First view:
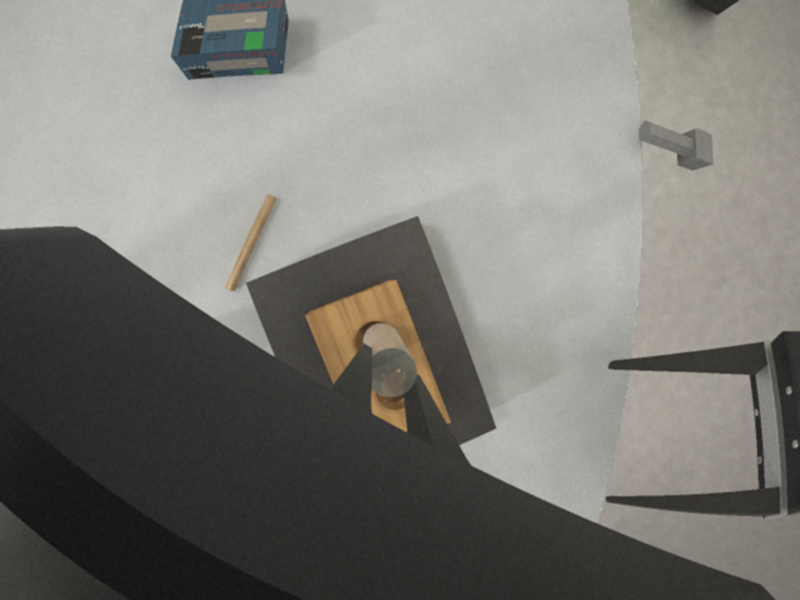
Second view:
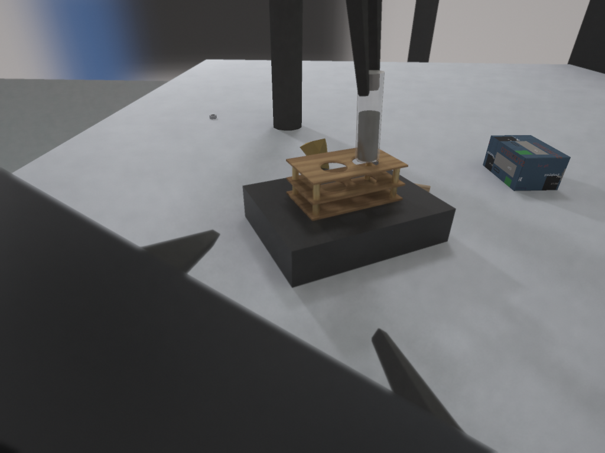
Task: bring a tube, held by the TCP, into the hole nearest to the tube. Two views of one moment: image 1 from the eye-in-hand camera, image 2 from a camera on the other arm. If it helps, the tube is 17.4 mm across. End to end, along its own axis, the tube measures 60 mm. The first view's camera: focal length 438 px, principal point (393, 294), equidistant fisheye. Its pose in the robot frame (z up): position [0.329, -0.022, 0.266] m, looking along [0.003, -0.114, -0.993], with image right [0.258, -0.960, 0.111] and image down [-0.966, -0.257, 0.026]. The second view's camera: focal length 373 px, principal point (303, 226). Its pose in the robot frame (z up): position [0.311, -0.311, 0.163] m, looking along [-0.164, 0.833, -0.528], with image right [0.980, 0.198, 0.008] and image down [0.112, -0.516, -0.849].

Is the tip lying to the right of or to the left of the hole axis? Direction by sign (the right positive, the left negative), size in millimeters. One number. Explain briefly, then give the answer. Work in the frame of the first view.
Tip at (381, 340), hole at (375, 341)
Gap along the axis ≈ 1.7 mm
Pushed straight in, it lands at (381, 340)
Its miss has a component of 5.4 px to the right
Scale that way ≈ 2.08 px/mm
Offset = 5.4 / 2.08 = 2.6 mm
Final answer: 2.6

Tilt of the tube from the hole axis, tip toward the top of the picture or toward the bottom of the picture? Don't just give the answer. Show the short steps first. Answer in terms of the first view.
Tip at (381, 340)
50 mm back along its center line: (389, 365)
If it were straight, that would be at (392, 359)
The difference has a component of 6.6 px toward the bottom of the picture
At about 2.69 px/mm, that's 6.6 / 2.69 = 2.5 mm
Its tail end leans asin(2.5 / 50) = 3° that way, so its tip points toward the top of the picture
Final answer: Up
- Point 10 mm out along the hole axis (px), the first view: (377, 344)
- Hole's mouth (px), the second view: (365, 160)
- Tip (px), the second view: (367, 159)
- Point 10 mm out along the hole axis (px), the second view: (366, 147)
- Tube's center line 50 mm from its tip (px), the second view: (370, 88)
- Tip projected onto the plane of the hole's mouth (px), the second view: (366, 161)
